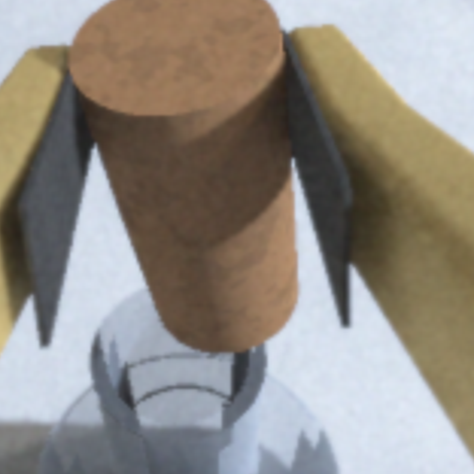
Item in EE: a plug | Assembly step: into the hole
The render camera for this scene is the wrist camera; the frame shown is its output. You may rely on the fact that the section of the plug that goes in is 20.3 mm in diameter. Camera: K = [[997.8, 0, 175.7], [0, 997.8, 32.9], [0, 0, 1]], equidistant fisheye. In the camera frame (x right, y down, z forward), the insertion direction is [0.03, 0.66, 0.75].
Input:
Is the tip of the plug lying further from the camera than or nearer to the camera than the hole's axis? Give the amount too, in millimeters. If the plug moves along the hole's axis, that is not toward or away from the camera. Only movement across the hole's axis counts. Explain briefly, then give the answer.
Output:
Tip at [226, 294], hole at [178, 358]
Gap along the axis ≈ 20.3 mm
Pushed straight in, it lands at [224, 355]
Its miss has a component of 2.1 px further from the camera
Scale that way ≈ 6.21 px/mm
Offset = 2.1 / 6.21 = 0.3 mm
=> 0.3 mm further
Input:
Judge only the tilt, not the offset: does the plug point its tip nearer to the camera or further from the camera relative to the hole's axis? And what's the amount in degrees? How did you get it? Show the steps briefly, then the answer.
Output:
If it were straight, the plug would be seen about 27° from end-on
It's seen about 37° from end-on
Its tail end leans 37 - 27 = 10° further from the camera, so its tip points nearer to the camera
=> 10° nearer
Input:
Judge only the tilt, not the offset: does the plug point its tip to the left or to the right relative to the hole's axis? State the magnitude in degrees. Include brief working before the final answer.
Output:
Tip at [226, 294]
30 mm back along its center line: [192, 128]
If it were straight, that would be at [230, 163]
The difference has a component of 37.3 px to the left
At about 9.5 px/mm, that's 37.3 / 9.5 = 3.9 mm
Its tail end leans asin(3.9 / 30) = 7° that way, so its tip points to the right
=> 7° right
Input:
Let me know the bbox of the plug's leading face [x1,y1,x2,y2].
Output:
[156, 238, 298, 354]
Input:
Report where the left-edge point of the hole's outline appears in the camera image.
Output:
[107, 359]
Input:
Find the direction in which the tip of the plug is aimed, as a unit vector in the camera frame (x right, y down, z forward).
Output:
[0.16, 0.77, 0.61]
